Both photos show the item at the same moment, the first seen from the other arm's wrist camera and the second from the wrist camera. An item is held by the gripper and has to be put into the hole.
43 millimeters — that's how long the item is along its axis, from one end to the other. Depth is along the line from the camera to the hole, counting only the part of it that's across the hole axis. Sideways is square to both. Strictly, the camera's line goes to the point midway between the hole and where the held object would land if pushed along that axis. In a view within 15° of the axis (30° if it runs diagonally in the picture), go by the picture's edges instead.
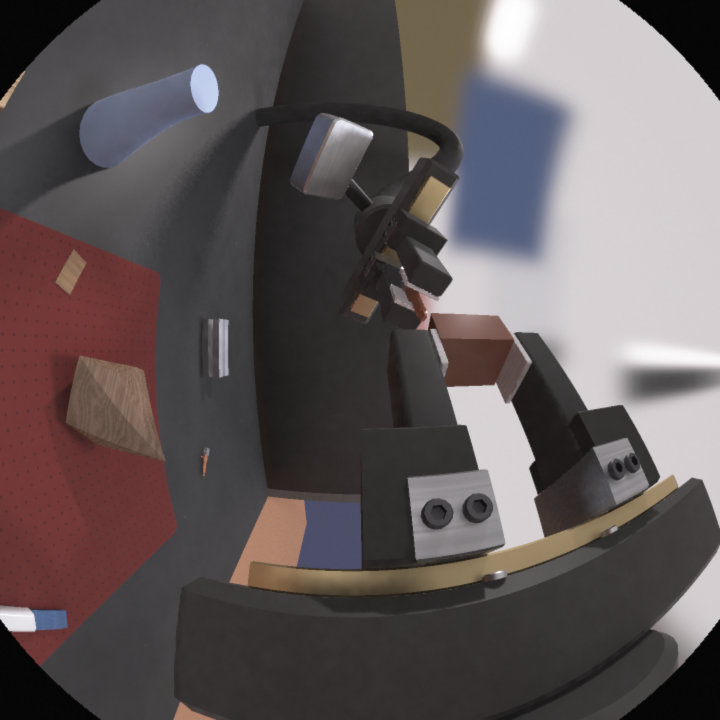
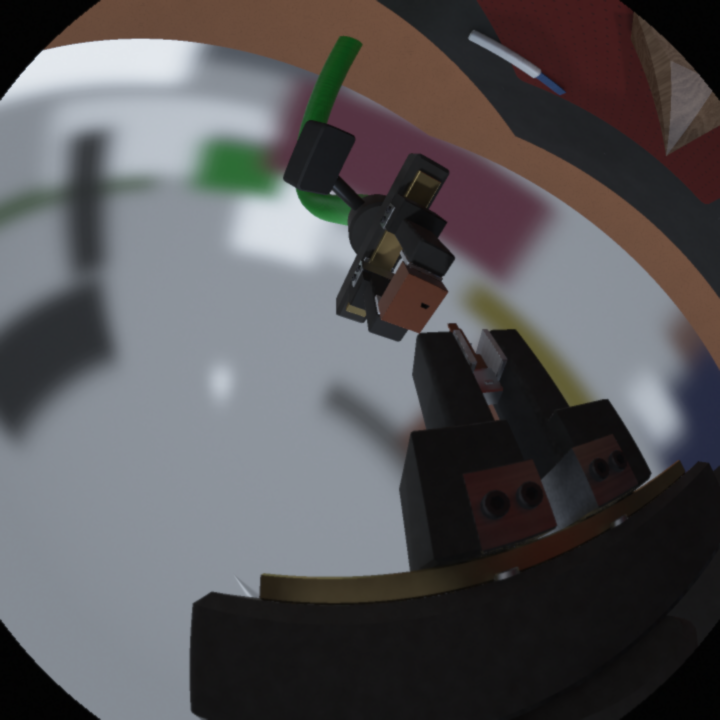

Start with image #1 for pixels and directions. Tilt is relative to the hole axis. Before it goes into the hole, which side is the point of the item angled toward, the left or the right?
It's angled toward the right.
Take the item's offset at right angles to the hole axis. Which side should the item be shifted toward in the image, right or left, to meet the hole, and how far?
Right, 8 mm
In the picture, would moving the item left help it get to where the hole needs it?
No
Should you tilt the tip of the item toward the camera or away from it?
toward
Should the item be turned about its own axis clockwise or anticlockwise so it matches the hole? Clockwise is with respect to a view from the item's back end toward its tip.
clockwise
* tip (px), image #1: (424, 318)
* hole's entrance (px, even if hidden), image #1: (452, 347)
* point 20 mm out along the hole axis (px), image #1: (441, 320)
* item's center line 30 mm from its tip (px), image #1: (411, 289)
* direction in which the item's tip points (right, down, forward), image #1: [0.06, 0.69, -0.72]
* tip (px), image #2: (451, 324)
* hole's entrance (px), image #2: (424, 306)
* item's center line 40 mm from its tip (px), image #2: (486, 391)
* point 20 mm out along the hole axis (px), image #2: (435, 329)
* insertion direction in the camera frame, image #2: [-0.06, -0.68, 0.73]
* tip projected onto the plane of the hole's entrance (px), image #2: (435, 296)
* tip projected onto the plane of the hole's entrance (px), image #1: (435, 351)
